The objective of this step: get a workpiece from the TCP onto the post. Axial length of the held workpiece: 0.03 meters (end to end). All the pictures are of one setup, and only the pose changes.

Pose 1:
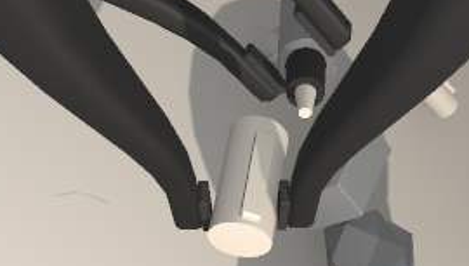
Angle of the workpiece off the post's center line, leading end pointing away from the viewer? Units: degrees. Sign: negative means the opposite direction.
-8
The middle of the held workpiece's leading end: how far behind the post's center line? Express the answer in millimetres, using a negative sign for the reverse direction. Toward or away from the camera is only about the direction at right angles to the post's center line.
+0.4
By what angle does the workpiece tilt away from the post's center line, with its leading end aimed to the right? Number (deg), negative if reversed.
+5
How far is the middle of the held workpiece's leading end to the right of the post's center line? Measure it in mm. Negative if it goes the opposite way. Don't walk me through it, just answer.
-11.2
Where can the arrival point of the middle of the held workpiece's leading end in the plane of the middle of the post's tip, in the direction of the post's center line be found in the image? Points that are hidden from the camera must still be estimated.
[261, 112]

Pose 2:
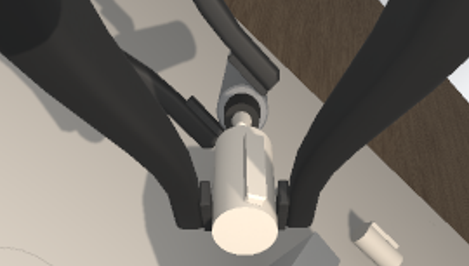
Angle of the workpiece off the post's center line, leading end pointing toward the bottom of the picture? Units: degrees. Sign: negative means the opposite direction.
-20
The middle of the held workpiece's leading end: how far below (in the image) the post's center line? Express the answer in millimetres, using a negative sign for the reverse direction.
+1.7
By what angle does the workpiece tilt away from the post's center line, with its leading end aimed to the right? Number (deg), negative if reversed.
-1
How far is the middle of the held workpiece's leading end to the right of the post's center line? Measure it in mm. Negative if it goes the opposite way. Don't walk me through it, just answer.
+0.8
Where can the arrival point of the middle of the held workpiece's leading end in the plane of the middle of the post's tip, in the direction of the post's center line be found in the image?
[244, 134]

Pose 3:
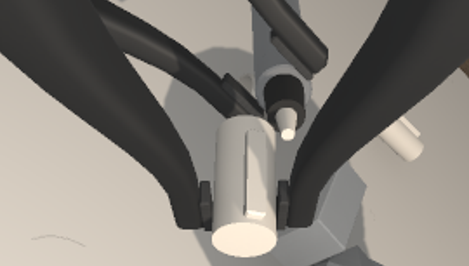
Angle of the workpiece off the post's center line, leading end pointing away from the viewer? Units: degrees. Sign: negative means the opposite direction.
-14
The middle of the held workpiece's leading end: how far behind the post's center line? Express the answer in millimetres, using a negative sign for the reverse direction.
-1.9
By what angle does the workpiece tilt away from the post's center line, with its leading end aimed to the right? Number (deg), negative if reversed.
+3
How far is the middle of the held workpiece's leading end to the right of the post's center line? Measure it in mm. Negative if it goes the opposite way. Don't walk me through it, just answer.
-10.4
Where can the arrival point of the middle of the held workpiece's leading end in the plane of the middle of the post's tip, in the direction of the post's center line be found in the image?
[245, 131]

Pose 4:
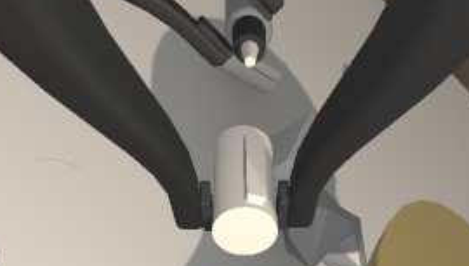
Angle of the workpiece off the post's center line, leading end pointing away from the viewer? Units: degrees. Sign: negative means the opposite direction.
-1
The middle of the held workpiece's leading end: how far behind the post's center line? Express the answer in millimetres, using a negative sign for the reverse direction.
-0.2
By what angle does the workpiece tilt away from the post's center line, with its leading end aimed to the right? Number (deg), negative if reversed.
0
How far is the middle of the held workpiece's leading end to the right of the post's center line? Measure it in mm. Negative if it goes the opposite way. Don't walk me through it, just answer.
-2.6
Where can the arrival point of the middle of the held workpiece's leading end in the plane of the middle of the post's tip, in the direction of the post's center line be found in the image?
[241, 61]

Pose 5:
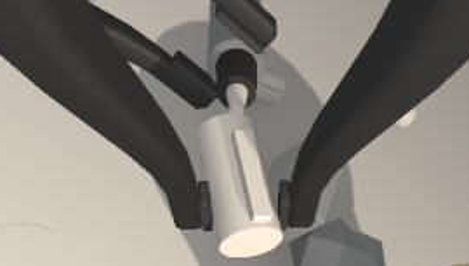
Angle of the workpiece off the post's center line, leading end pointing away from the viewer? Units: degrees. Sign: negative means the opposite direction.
-17
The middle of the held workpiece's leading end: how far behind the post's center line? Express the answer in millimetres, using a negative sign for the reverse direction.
+1.3
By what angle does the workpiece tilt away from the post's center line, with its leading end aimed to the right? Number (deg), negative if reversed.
-11
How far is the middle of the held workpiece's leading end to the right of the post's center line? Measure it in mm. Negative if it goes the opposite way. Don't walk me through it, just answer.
-2.7
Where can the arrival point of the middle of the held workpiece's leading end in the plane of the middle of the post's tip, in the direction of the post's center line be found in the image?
[225, 115]

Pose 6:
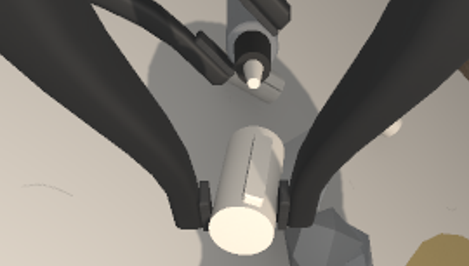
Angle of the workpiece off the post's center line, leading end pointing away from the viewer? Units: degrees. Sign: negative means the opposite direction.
+1
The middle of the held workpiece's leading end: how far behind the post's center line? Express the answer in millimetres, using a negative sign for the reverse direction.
+4.4
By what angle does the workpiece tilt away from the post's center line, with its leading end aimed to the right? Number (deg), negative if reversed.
+8
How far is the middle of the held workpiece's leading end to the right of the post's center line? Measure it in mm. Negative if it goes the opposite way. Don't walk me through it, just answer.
-0.2
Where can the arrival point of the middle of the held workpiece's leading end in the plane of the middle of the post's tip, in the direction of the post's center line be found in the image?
[253, 97]

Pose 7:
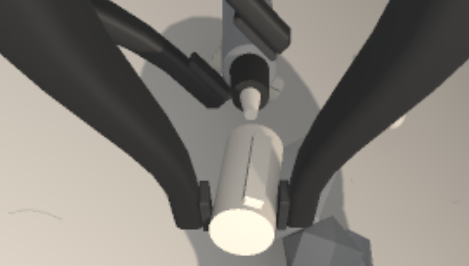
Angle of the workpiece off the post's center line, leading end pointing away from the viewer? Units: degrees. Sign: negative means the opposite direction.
+2
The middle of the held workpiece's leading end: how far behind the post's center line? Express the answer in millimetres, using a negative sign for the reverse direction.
+2.7
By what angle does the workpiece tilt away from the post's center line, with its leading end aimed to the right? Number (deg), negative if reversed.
+7
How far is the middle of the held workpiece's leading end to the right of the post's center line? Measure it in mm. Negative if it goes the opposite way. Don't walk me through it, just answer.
+0.6
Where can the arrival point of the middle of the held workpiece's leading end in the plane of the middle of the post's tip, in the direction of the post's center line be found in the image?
[253, 123]
